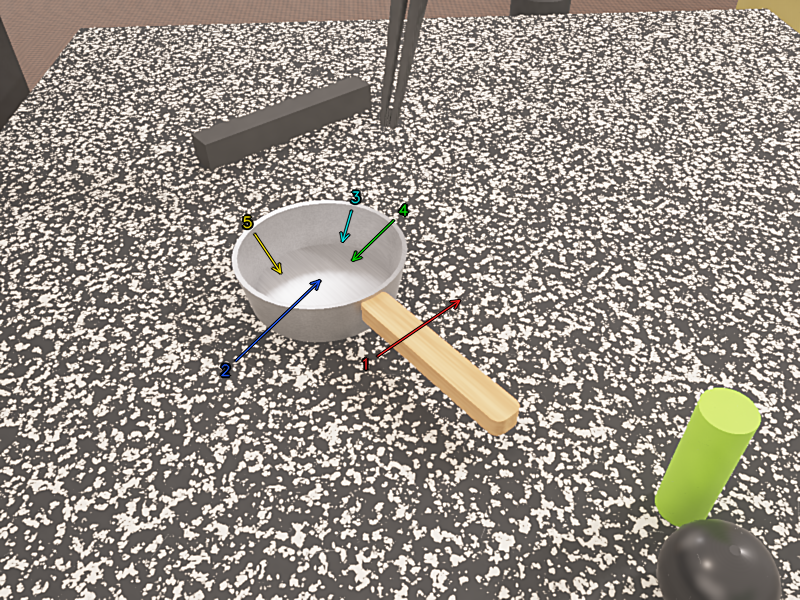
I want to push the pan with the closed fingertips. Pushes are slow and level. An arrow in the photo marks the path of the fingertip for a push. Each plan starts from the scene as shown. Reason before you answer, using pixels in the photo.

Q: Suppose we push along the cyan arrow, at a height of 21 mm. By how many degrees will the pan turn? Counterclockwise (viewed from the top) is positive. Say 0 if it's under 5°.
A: Center of mass: [331, 283]
Path: [351, 210] to [342, 241]
Looking along the push, its line passes 1 mm left of the center of mass.
That leaves almost no lever to turn it.
Answer: 0

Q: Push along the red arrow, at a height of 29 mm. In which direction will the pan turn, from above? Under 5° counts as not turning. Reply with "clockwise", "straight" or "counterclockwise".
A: Center of mass: [331, 283]
Path: [377, 356] to [459, 300]
Looking along the push, its line passes 92 mm right of the center of mass.
Pushing on the right turns it counterclockwise.
Answer: counterclockwise

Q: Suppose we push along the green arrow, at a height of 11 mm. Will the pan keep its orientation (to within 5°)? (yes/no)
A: Center of mass: [331, 283]
Path: [393, 220] to [352, 260]
Looking along the push, its line passes 4 mm right of the center of mass.
That leaves almost no lever to turn it.
Answer: yes
